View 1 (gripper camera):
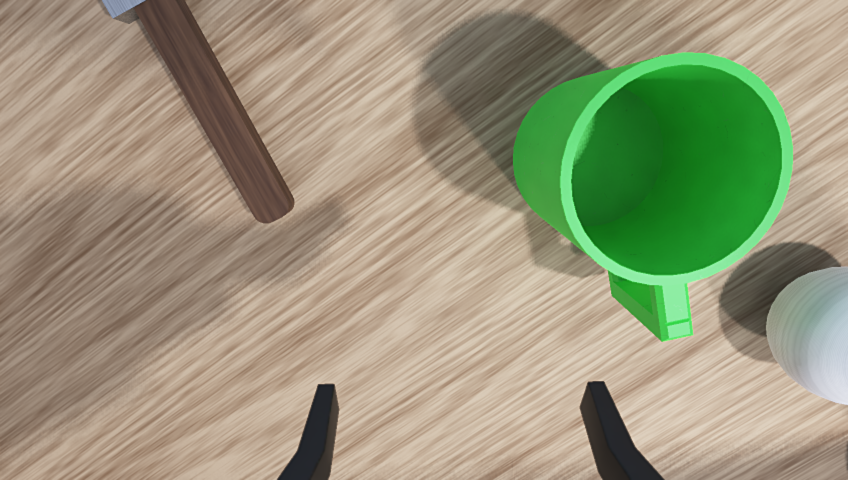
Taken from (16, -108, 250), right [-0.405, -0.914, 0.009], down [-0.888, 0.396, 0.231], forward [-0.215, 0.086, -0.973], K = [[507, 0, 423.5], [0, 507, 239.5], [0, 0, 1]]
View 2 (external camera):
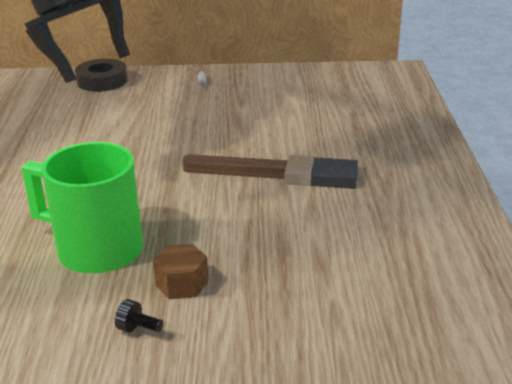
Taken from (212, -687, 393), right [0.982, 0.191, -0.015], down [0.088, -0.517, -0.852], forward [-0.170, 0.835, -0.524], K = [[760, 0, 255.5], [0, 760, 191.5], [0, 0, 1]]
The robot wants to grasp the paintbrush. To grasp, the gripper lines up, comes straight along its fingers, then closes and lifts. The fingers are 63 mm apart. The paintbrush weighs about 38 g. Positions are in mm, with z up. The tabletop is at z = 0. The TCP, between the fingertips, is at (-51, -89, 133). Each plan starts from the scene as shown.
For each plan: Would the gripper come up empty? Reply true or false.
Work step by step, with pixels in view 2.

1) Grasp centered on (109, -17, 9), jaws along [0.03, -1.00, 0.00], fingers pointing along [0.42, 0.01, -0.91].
Open fingertips: (283, 180) and (291, 150)
Their height above the table: 9 mm
Way in: clear.
The fingers overlap it by 6 mm from their tips.
Width at the pads: 37 mm
Once gripped, the pads press on it head-on.
Weight: about 38 g
Center of mass: (283, 169)
The pads can hold that.
Answer: false

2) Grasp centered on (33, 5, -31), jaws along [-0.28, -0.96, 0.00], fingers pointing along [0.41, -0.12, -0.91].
Open fingertips: (206, 194) and (234, 168)
Their height above the table: -31 mm
Way in: a finger hits the paintbrush at (184, 156).
Answer: true

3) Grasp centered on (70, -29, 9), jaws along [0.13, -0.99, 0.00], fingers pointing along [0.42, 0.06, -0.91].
Open fingertips: (245, 182) and (249, 151)
Their height above the table: 9 mm
Way in: clear.
The fingers overlap it by 6 mm from their tips.
Width at the pads: 17 mm
Once gripped, the pads press on it head-on.
Weight: about 38 g
Center of mass: (283, 169)
The pads can hold that.
Answer: false

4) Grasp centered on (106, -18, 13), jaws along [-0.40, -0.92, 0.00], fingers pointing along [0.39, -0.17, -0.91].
Open fingertips: (267, 173) and (300, 148)
Their height above the table: 13 mm
Way in: clear.
The fingers overlap it by 1 mm from their tips.
They meet a corner or a slope.
That's too steep for friction to hold.
Answer: true

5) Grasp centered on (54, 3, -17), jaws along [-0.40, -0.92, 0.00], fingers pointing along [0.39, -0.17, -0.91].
Open fingertips: (221, 185) and (255, 160)
Their height above the table: -17 mm
Way in: a finger hits the paintbrush at (205, 156).
Answer: true

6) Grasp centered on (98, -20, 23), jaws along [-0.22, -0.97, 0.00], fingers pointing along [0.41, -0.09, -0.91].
Open fingertips: (263, 166) and (287, 139)
Their height above the table: 23 mm
Way in: clear.
Between the pads: nothing. They close 10 mm short of it.
Answer: true

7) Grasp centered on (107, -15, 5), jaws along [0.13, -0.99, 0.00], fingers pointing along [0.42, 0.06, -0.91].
Open fingertips: (284, 182) and (286, 151)
Their height above the table: 5 mm
Way in: clear.
The fingers overlap it by 10 mm from their tips.
Width at the pads: 37 mm
Once gripped, the pads press on it head-on.
Weight: about 38 g
Center of mass: (283, 169)
The pads can hold that.
Answer: false

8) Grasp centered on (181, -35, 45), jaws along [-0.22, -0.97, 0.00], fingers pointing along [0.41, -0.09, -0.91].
Open fingertips: (348, 162) and (368, 133)
Their height above the table: 45 mm
Way in: clear.
Between the pads: nothing. They close 69 mm to the side of it.
Answer: true
